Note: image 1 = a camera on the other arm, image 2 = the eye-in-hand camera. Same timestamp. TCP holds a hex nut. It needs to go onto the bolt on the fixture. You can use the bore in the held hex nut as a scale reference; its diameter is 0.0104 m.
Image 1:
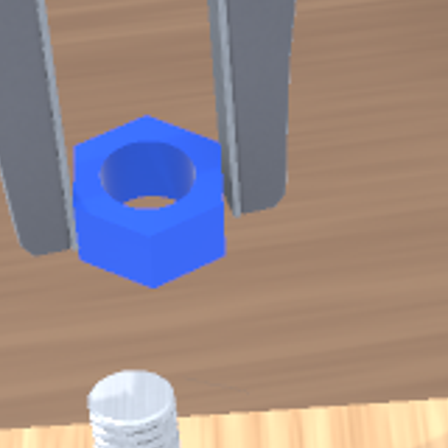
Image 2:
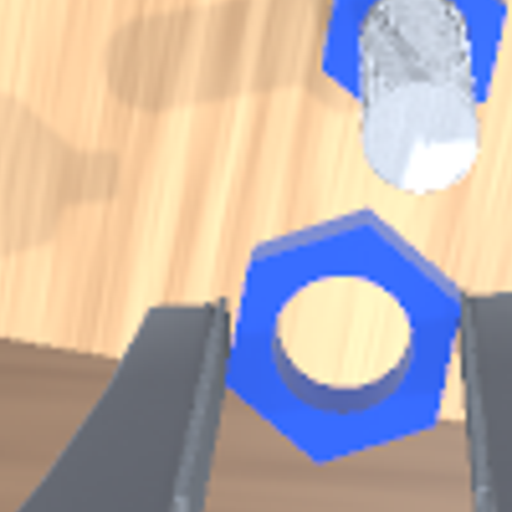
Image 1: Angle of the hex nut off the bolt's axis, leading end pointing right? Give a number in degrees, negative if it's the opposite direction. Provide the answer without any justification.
-2

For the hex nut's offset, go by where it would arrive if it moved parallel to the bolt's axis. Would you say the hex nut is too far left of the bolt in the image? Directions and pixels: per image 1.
No

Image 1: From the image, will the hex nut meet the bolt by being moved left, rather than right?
Yes

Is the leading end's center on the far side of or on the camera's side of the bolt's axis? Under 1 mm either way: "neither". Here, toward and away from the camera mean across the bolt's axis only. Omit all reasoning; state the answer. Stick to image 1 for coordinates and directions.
far side

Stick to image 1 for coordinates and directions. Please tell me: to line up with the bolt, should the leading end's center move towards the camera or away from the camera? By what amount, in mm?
towards, 11 mm

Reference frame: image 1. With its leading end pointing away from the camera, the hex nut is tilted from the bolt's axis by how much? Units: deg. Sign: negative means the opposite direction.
12

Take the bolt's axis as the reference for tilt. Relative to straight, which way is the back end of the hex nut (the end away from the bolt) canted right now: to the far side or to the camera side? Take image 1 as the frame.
Camera side
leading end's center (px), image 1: (152, 229)
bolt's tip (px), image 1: (130, 395)
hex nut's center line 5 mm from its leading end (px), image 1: (149, 197)
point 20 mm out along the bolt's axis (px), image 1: (110, 249)
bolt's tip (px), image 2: (420, 139)
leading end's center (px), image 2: (344, 322)
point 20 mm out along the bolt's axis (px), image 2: (425, 226)
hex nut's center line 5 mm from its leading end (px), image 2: (343, 335)
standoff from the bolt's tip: 15 mm
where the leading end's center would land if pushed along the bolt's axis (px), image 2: (347, 252)
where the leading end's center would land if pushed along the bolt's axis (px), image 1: (165, 333)
